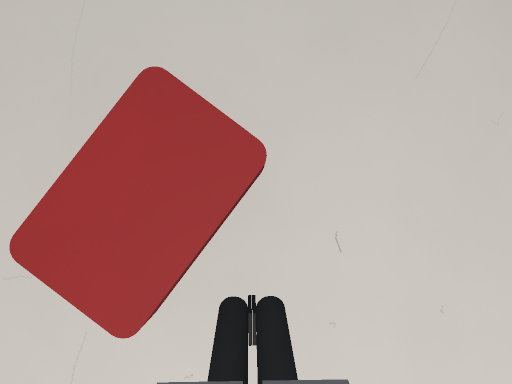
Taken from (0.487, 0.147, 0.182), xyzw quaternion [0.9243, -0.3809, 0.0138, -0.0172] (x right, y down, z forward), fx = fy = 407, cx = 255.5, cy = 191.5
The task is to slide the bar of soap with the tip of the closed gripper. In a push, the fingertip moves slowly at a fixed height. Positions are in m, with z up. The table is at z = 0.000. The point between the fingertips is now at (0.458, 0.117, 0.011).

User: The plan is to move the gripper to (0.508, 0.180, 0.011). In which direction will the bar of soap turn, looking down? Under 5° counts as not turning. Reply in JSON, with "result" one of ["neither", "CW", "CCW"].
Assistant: {"result": "CCW"}

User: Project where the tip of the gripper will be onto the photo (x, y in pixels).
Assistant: (229, 119)

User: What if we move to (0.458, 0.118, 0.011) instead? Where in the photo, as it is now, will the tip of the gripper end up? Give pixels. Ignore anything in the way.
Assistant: (249, 307)
